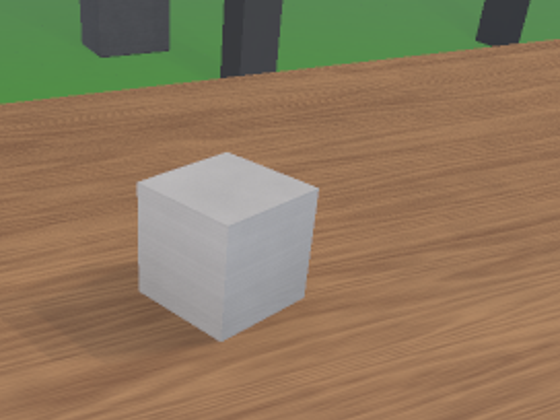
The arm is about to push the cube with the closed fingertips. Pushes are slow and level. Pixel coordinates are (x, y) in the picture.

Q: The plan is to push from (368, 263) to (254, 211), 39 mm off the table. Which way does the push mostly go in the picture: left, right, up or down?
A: left

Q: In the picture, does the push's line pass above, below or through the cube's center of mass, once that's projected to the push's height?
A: Through it

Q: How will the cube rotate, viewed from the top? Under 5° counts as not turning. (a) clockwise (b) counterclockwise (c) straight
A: c
